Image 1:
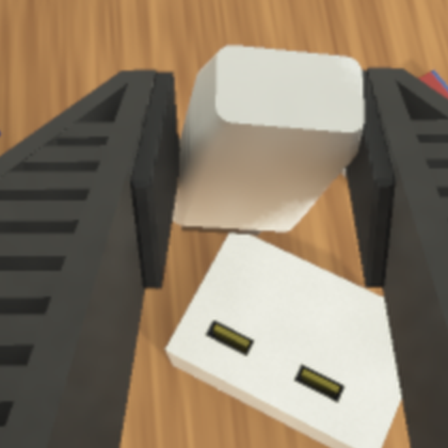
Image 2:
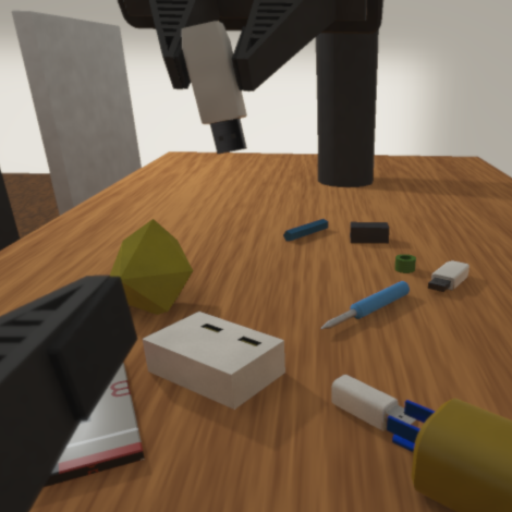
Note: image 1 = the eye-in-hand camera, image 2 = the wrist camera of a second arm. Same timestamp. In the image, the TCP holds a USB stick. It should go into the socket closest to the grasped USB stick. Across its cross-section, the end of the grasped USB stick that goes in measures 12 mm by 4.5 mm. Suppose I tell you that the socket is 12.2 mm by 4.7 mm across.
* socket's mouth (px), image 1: (229, 337)
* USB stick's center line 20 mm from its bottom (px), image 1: (244, 176)

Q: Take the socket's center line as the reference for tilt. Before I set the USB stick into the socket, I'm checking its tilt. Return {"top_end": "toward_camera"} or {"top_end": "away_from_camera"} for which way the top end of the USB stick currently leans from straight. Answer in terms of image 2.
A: {"top_end": "away_from_camera"}

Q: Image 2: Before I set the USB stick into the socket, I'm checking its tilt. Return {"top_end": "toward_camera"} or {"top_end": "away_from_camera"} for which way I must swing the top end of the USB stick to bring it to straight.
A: {"top_end": "toward_camera"}
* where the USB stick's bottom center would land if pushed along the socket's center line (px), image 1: (238, 349)
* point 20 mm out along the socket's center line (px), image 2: (246, 303)
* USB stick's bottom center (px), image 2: (232, 151)
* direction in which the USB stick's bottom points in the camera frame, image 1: [-0.19, 0.36, 0.91]

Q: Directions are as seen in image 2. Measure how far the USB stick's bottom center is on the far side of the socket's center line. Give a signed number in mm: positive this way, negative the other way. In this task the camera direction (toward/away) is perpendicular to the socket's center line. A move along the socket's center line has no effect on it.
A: 4

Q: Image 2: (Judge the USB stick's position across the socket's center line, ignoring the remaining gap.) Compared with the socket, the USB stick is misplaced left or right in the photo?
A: Left

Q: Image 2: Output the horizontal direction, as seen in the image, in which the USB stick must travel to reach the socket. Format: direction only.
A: right

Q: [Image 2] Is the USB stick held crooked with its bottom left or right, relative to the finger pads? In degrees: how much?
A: right, 11.6 degrees
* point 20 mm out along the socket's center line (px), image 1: (226, 317)
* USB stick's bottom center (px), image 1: (220, 219)
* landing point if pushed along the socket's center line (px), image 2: (246, 338)
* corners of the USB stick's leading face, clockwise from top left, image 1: (182, 202), (259, 207), (259, 235), (180, 231)

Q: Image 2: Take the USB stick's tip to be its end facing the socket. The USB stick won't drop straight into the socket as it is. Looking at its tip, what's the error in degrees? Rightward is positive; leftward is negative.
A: +9.6°
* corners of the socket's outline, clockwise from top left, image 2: (236, 339), (243, 336), (262, 342), (256, 346)
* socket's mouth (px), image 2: (249, 341)

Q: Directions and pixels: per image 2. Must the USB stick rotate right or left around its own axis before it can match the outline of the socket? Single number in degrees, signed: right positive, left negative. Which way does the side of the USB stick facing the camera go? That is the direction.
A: -26.9

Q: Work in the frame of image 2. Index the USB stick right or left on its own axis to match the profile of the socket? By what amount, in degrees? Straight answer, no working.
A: left, 26.9 degrees

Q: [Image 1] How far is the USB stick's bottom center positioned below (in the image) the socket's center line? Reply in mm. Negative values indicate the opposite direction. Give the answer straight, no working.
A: 3

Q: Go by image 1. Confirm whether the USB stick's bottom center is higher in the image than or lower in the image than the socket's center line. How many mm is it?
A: lower, 3 mm
